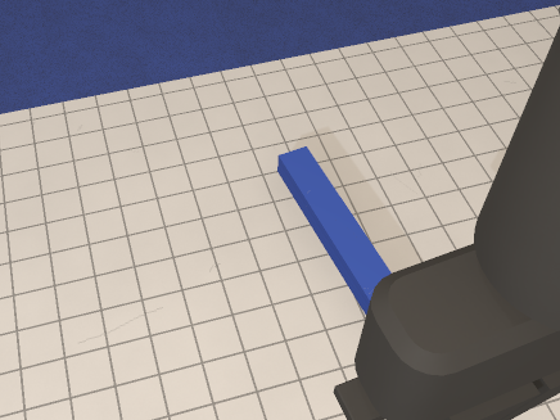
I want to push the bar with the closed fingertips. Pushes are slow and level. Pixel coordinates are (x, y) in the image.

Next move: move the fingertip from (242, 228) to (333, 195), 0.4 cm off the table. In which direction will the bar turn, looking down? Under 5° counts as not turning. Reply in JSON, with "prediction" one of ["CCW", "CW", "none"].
{"prediction": "CW"}

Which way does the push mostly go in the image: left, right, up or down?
right
